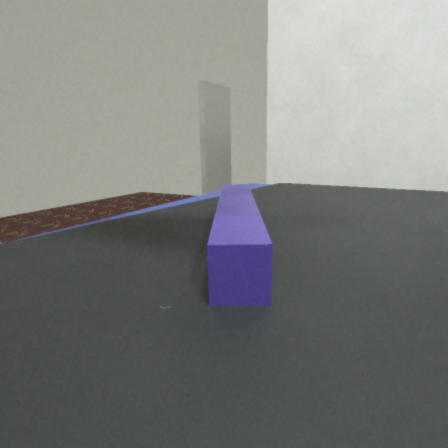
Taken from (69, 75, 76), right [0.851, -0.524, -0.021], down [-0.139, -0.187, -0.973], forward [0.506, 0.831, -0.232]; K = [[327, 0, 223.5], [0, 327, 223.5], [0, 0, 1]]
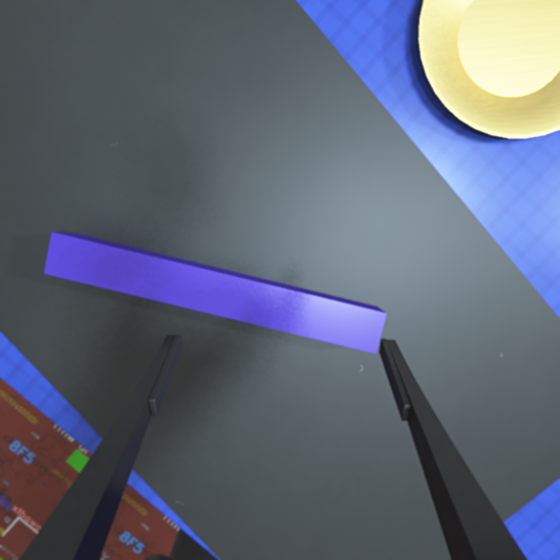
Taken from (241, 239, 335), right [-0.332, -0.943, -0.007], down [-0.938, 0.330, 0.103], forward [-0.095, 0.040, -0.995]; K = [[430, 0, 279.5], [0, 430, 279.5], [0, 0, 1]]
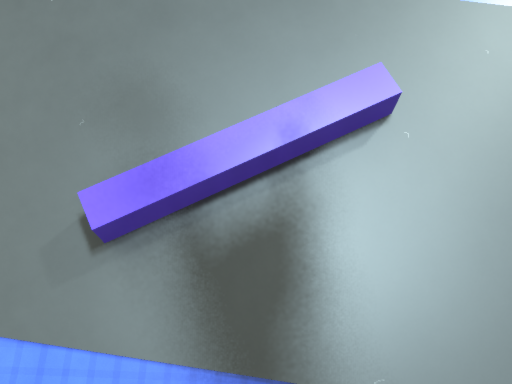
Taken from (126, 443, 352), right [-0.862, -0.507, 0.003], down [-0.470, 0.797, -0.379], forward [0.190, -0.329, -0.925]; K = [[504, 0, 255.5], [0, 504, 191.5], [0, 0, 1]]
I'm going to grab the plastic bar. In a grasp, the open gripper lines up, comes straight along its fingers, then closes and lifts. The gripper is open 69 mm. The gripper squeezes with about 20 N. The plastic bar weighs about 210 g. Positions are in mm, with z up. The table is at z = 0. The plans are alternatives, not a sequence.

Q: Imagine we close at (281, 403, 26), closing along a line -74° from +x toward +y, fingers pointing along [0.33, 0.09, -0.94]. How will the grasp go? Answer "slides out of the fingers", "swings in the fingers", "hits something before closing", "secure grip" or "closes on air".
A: slides out of the fingers

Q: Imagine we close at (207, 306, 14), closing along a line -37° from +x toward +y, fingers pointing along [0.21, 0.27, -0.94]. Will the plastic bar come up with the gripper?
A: Yes.

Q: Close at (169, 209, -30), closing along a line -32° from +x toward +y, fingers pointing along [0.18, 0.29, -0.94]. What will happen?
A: A finger hits the table on the way in.
